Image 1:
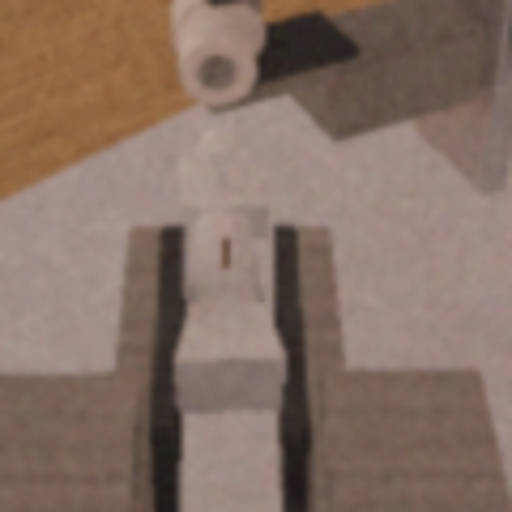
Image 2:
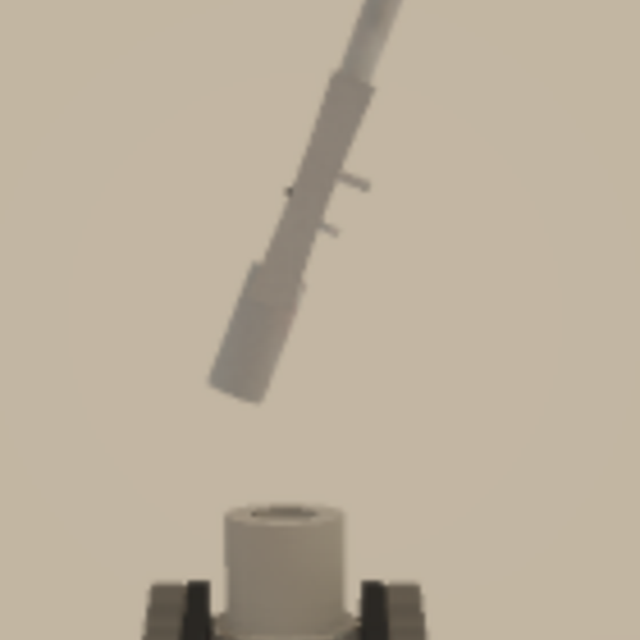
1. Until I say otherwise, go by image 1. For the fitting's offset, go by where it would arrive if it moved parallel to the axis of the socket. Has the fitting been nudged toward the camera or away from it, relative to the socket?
Away from it
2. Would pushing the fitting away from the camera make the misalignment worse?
Yes
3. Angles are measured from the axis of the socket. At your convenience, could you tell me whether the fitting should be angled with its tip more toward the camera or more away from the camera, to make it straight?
Toward
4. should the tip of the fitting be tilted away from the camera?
no
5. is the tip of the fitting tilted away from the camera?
yes
